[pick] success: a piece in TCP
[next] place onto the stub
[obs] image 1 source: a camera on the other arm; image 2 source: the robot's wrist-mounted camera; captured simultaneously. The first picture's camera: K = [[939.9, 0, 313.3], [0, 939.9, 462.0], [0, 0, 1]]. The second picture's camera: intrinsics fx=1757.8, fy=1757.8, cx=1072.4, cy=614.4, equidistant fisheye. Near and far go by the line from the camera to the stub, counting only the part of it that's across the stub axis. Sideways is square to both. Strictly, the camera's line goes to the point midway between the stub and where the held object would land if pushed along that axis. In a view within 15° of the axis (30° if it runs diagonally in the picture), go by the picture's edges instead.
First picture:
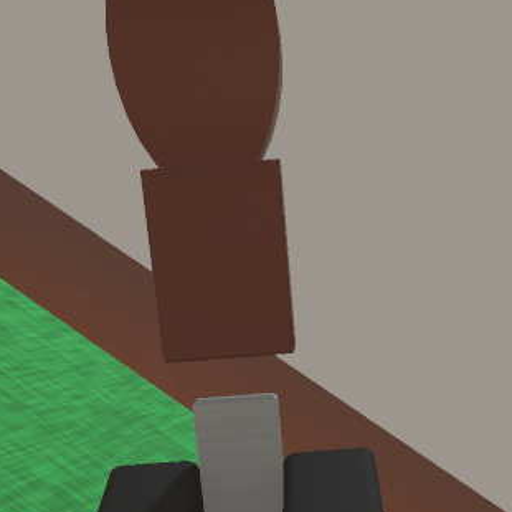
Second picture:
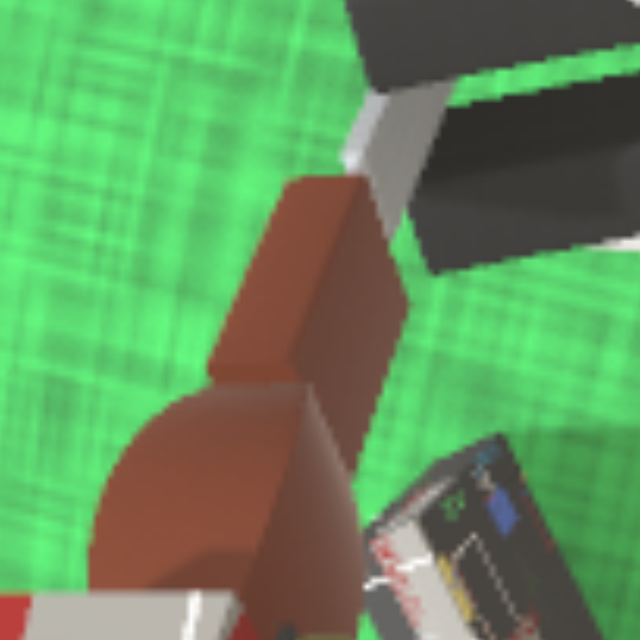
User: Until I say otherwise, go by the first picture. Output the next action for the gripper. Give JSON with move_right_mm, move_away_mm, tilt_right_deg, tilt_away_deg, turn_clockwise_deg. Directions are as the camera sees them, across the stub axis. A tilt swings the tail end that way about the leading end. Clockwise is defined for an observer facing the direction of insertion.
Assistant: {"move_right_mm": -0.1, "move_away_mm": 0.2, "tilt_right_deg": 0, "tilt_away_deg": 0, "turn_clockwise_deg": 0}
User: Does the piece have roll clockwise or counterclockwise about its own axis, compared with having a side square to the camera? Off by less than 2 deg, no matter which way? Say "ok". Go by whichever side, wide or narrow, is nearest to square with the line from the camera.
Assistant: clockwise
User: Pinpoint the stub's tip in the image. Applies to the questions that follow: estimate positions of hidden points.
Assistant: (234, 396)
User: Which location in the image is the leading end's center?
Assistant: (231, 353)
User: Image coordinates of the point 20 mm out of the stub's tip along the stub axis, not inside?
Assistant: (214, 194)
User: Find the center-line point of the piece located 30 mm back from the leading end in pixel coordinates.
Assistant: (198, 31)
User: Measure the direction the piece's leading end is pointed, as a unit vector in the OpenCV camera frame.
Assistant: [0.08, 0.96, 0.28]
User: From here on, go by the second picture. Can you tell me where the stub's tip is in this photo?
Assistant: (365, 202)
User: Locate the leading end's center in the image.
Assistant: (350, 242)
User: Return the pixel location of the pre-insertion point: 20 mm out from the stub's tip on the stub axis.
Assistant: (287, 404)
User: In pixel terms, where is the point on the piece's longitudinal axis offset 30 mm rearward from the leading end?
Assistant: (227, 581)
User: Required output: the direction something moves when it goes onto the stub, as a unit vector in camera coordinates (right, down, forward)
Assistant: [-0.01, -0.80, 0.59]
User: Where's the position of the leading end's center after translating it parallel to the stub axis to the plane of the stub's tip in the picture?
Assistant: (367, 201)
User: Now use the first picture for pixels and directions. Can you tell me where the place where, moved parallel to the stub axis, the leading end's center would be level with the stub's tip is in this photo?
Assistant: (235, 396)
